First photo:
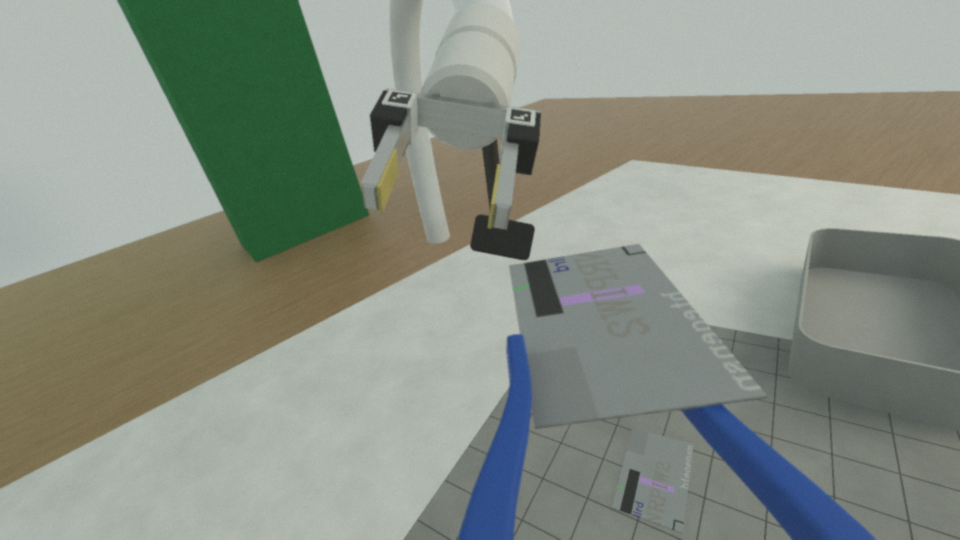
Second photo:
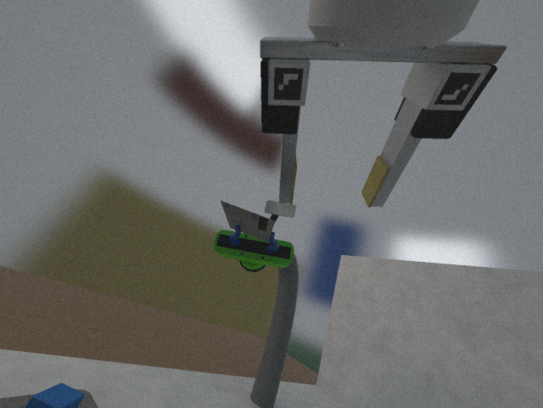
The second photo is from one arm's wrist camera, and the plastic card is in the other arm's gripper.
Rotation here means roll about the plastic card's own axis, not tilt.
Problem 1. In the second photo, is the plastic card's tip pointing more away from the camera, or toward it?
toward
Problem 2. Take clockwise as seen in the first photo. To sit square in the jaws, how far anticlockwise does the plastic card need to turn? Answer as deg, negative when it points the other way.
-11
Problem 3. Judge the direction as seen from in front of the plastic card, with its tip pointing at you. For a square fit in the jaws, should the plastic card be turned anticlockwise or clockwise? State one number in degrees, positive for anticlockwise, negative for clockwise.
+11
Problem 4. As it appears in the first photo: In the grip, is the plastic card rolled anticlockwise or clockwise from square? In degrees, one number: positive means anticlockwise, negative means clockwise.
+11
